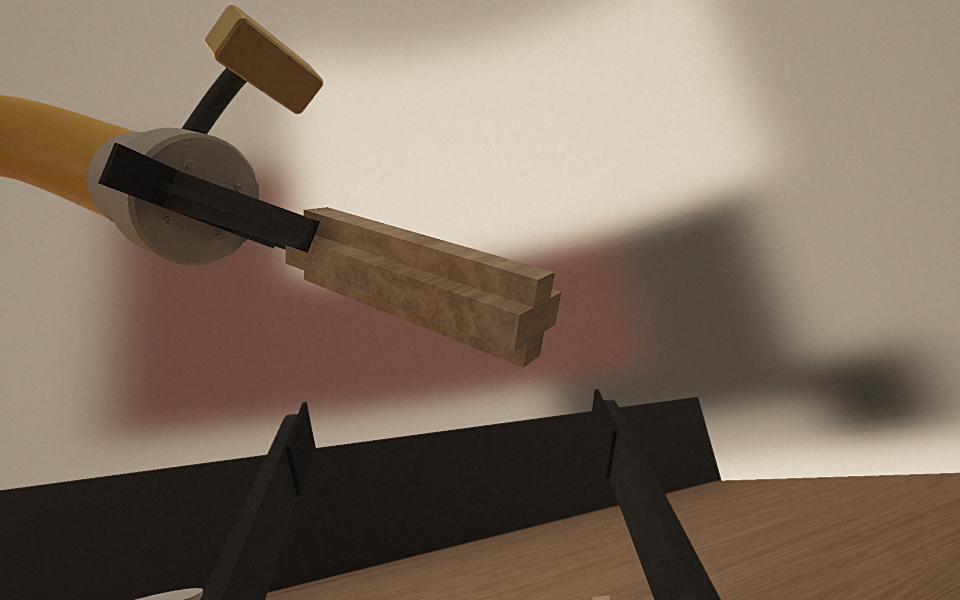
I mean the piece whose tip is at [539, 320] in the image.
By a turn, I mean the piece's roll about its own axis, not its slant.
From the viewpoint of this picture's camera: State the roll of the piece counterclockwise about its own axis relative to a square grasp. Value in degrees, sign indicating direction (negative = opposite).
27
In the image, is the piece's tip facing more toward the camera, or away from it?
toward
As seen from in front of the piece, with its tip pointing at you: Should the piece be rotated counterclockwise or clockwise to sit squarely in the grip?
clockwise
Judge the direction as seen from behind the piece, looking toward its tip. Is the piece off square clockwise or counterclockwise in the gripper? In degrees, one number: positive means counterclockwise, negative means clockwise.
-27
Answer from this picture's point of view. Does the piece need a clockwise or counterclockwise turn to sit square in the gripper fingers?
clockwise
